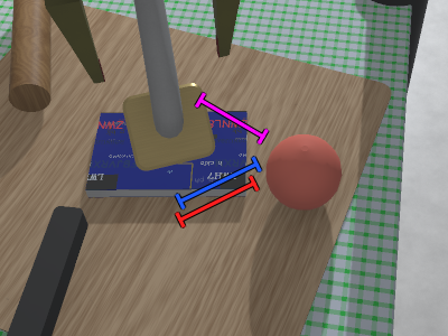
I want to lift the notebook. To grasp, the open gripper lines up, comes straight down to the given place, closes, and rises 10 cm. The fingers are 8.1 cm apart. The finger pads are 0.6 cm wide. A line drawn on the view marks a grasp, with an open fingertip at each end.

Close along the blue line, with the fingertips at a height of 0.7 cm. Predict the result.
It slips out as the fingers close.
